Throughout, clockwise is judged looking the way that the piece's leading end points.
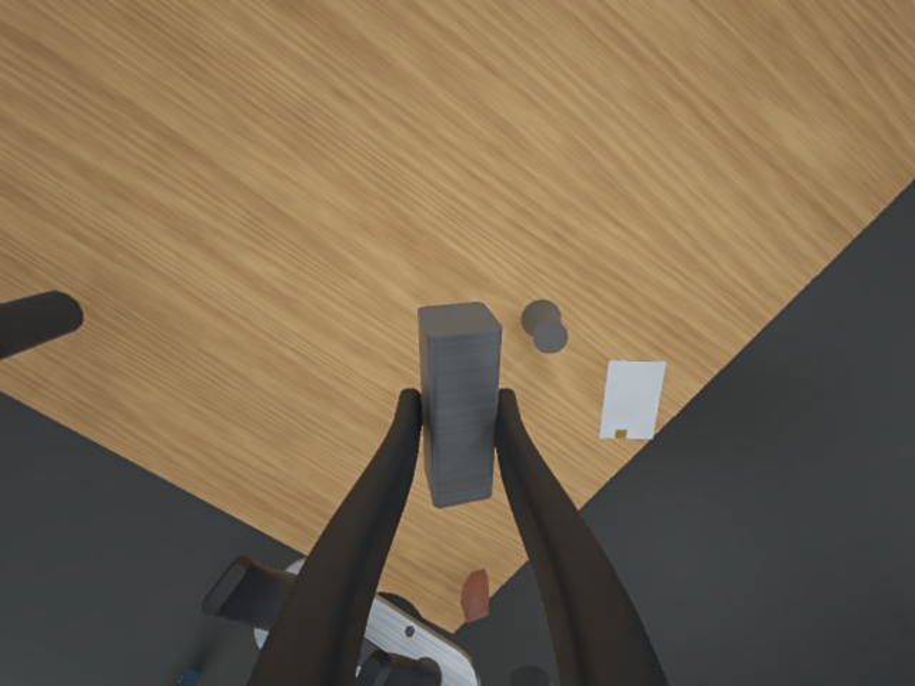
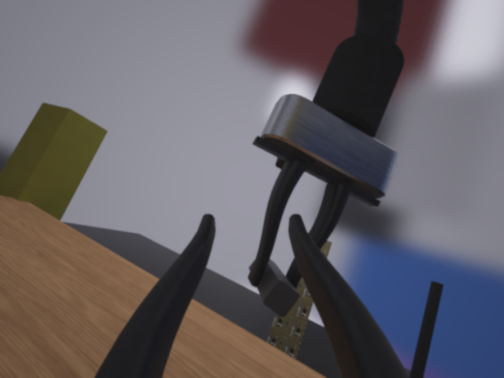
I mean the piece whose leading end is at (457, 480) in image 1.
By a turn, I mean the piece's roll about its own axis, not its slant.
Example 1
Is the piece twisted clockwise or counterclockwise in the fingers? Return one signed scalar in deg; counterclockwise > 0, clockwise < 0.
14.2

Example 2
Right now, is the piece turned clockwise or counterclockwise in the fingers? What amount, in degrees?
Counterclockwise, 14.2 deg
